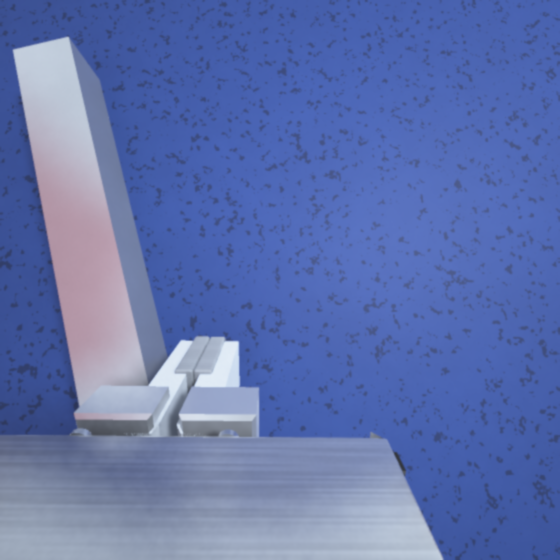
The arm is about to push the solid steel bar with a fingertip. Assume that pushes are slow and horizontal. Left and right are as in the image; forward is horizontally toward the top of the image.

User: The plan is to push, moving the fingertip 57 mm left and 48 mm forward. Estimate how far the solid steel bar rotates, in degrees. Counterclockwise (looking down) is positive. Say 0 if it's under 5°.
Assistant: -18
